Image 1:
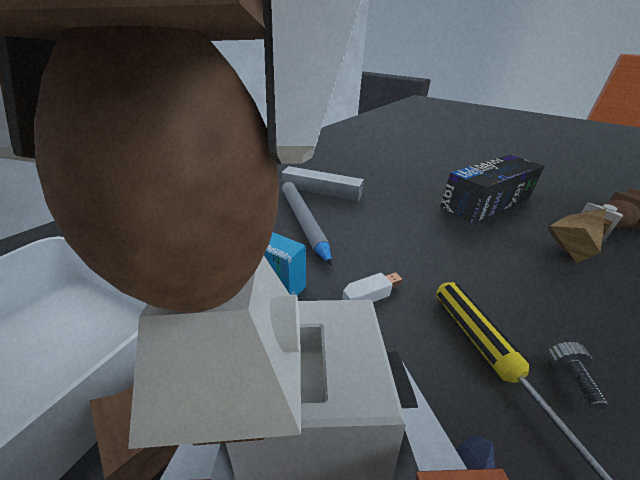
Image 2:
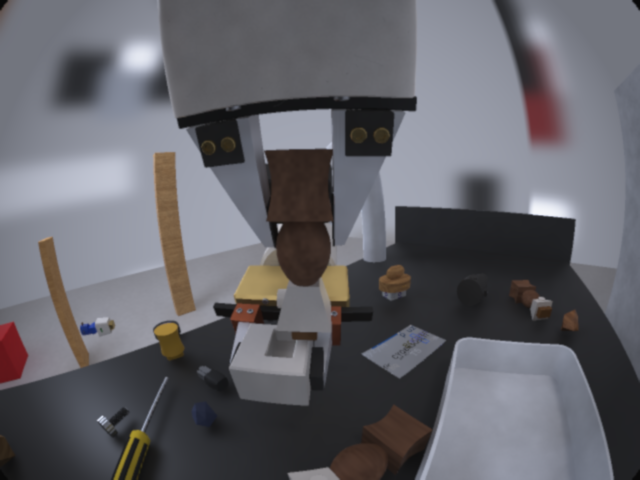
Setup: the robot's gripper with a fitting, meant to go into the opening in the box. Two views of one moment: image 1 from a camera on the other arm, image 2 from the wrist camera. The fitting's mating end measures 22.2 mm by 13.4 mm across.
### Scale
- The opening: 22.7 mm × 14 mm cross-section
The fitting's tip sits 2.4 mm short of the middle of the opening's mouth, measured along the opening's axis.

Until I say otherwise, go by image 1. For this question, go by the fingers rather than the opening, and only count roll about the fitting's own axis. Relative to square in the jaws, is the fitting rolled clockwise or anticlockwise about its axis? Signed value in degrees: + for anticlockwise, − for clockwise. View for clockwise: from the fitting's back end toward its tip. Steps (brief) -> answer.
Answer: Across its tip, its midline runs from (210, 392) to (268, 388)
Square in the fingers, that would run from (210, 392) to (268, 388)
So it's rolled about 0°
Final answer: 0

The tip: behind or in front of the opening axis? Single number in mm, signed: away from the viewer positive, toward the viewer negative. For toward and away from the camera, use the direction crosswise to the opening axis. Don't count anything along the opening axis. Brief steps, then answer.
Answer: Image 1: tip at (239, 390), opening at (295, 358)
Image 2: tip at (305, 328), opening at (282, 342)
Let g be the gap along the axis, d the offset away from image 1's camera, and s the offset to the right in image 1
s ≈ -13.8 mm
In image 1 it looks -5.4 mm out along the axis: 0.63 g + 0.77 d + 0.1 s = -5.4
In image 2 it looks 6.0 mm out along the axis: 0.76 g - 0.65 d + 0.04 s = 6.0
Solving: g = 2.4 mm, d = -7.2 mm
Final answer: -7.2

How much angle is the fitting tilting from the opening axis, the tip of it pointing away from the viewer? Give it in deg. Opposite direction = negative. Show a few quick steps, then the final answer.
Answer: If it were straight, the fitting would be seen about 36° from end-on
It's seen about 36° from end-on
Its back end leans 36 - 36 = 0°
Final answer: 0

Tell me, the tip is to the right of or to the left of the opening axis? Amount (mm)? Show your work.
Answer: Tip at (239, 390), opening at (295, 358)
Gap along the axis ≈ 2.4 mm
Pushed straight in, it lands at (240, 397)
Its miss has a component of 59.2 px to the left
Scale that way ≈ 4.29 px/mm
Offset = 59.2 / 4.29 = 13.8 mm
Final answer: left, 13.8 mm

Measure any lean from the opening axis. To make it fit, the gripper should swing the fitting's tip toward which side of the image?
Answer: Left

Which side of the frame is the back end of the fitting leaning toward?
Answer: Left
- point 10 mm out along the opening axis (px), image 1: (293, 330)
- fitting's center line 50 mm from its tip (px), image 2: (303, 244)
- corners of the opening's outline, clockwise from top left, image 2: (274, 329), (298, 330), (292, 357), (265, 355)
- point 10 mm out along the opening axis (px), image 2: (280, 328)
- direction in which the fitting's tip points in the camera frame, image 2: [0.00, 0.96, 0.28]
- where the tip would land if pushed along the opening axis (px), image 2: (306, 331)
